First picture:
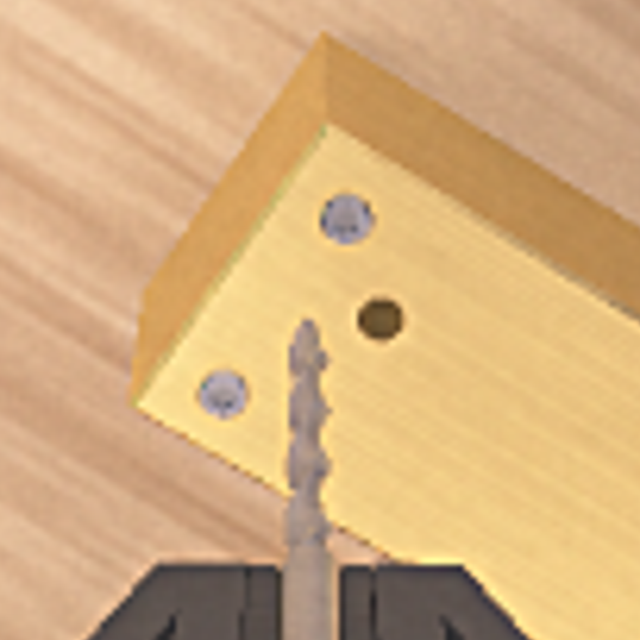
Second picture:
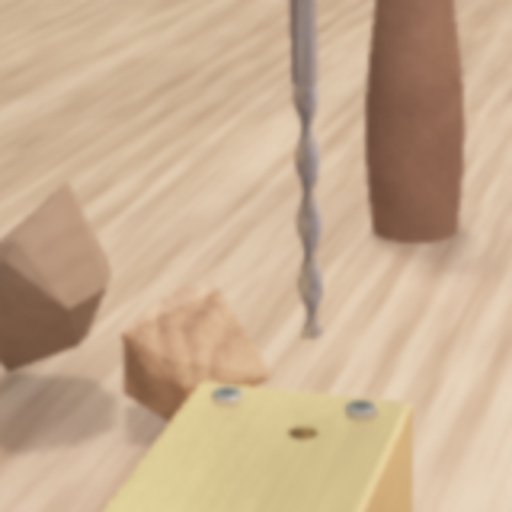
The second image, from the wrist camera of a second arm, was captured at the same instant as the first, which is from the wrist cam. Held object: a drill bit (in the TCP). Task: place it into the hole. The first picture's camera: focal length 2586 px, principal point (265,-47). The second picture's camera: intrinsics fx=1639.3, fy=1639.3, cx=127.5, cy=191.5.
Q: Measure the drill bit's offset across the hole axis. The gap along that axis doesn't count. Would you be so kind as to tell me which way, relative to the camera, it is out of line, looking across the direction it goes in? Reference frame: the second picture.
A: Away from the camera

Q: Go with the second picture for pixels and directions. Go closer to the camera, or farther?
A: Closer.

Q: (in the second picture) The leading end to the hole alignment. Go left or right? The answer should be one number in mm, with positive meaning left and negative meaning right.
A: 1.4

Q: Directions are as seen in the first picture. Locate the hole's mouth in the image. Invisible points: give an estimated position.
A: (381,319)

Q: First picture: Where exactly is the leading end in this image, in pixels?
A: (310,337)

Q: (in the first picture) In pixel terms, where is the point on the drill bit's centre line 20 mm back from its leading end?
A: (310,468)

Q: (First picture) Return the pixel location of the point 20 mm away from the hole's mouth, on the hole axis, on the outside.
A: (390,440)

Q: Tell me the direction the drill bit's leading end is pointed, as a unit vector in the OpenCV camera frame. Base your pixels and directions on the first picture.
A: [0.02, -0.29, 0.96]

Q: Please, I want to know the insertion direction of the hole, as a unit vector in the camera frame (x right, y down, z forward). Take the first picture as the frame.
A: [0.01, -0.29, 0.96]

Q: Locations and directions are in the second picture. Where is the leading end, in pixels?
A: (311,336)

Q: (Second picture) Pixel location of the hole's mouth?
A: (302,433)

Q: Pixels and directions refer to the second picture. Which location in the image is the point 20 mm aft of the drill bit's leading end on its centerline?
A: (307,182)

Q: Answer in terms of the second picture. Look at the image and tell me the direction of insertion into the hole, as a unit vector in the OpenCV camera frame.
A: [0.05, 0.95, 0.30]

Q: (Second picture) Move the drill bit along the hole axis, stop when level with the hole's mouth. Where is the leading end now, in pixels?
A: (313,411)

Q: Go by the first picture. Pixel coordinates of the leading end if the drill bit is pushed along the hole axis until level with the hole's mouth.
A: (309,280)
